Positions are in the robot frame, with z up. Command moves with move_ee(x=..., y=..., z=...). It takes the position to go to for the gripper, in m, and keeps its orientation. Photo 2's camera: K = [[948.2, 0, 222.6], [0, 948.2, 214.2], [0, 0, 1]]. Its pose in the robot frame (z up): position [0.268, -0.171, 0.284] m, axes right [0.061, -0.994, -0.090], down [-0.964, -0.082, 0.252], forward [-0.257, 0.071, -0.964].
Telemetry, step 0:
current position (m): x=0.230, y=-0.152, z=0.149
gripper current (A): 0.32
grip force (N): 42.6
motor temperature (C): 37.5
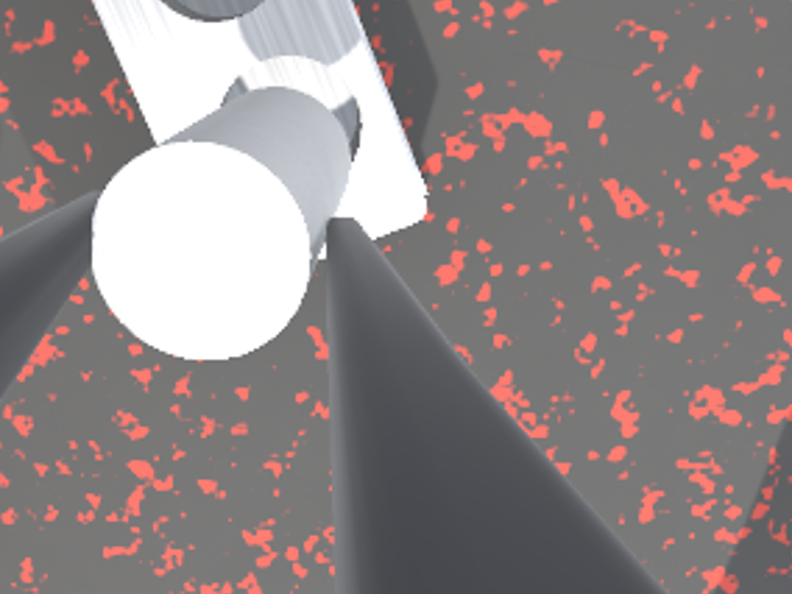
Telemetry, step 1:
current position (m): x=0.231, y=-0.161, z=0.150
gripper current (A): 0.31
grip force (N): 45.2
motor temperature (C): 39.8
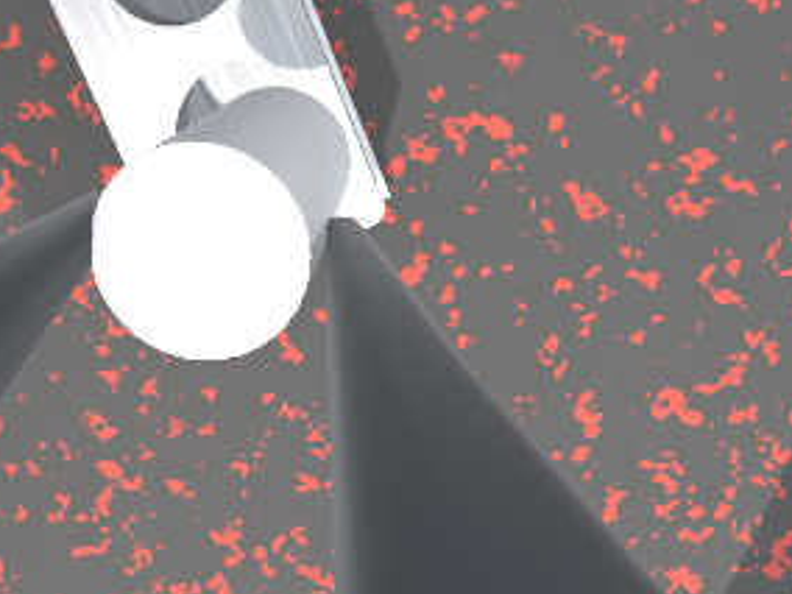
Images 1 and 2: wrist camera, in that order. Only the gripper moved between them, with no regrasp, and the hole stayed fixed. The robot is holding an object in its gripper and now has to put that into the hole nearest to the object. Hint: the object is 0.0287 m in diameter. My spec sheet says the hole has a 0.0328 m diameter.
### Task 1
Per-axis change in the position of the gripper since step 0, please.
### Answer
x=0.001, y=-0.009, z=0.001
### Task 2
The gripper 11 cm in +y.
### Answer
move_ee(x=0.231, y=-0.051, z=0.150)
